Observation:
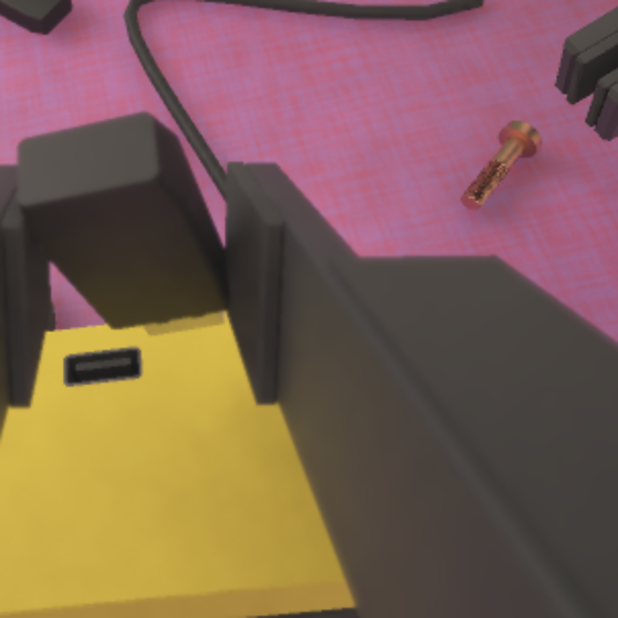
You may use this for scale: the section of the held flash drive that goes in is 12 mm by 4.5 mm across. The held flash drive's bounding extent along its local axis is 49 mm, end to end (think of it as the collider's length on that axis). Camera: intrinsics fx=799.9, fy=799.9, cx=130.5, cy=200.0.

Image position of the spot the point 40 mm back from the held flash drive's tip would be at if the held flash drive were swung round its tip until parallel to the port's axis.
(156, 133)
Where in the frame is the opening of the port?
(102, 366)
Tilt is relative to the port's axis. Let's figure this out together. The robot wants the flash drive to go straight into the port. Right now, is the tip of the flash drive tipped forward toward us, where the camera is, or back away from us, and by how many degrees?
Back away from us, 11 degrees.
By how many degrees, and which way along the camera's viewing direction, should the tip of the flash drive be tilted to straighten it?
11° toward the camera
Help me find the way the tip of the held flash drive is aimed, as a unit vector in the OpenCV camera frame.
[0.27, 0.46, 0.85]
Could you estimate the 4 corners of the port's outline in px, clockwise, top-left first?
(66, 357), (137, 349), (139, 375), (66, 384)
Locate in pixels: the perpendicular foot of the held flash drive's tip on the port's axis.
(86, 319)
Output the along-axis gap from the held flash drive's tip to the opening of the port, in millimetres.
15.0 mm
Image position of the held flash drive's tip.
(185, 317)
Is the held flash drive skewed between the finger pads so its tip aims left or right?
Right
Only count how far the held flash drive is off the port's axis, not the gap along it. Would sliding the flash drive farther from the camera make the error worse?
No
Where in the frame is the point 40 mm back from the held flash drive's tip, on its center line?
(111, 199)
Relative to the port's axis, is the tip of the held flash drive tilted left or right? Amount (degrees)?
Right, 10°
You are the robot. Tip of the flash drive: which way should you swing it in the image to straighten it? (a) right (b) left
b
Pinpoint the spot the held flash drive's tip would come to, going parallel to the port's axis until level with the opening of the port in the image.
(193, 365)
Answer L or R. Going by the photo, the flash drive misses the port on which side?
R
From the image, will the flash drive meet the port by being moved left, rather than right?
Yes
